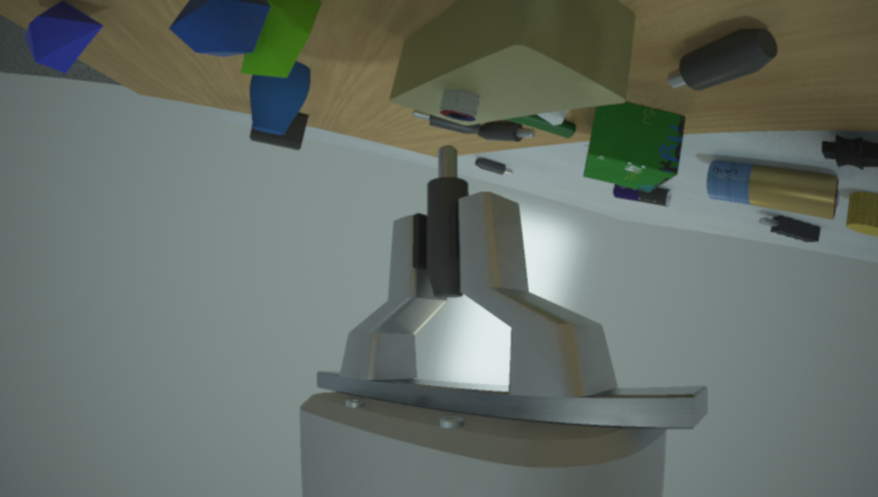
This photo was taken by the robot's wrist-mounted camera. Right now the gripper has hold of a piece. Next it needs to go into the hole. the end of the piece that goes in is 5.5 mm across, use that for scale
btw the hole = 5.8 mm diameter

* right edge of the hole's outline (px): [466, 117]
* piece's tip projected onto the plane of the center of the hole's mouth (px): [456, 107]

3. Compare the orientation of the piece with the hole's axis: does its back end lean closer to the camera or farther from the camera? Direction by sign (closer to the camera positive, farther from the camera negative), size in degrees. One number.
18

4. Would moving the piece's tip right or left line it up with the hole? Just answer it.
right

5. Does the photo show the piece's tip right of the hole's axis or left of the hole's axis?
left
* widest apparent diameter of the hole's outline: 19 px
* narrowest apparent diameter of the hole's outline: 4 px
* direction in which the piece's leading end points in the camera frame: [0.00, -0.97, 0.23]
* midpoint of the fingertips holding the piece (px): [452, 213]
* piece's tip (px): [447, 148]
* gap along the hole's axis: 12.1 mm

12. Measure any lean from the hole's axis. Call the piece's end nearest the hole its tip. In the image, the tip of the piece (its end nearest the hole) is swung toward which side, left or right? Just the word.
left

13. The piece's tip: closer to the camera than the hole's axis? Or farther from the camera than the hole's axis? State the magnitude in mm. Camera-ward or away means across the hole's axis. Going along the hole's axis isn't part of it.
9.5 mm closer

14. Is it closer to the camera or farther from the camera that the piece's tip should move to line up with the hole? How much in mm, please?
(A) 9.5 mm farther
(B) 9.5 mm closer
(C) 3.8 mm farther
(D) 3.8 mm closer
A
